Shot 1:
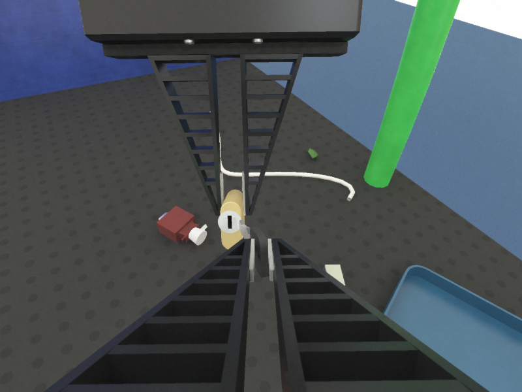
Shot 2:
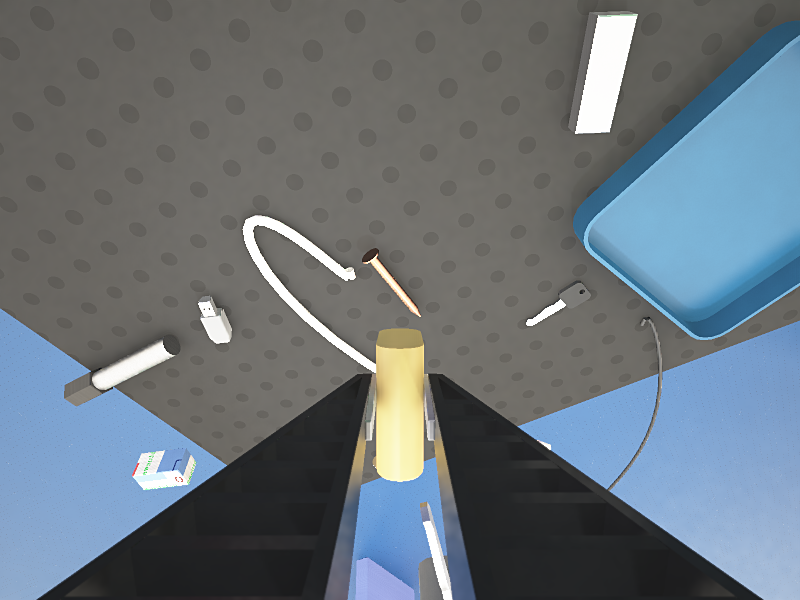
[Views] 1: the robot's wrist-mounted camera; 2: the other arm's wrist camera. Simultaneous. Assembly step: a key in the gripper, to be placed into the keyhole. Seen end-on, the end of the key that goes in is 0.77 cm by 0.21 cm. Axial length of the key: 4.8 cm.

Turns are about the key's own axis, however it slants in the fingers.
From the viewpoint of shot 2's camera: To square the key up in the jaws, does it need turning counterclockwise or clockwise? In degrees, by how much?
3° counterclockwise
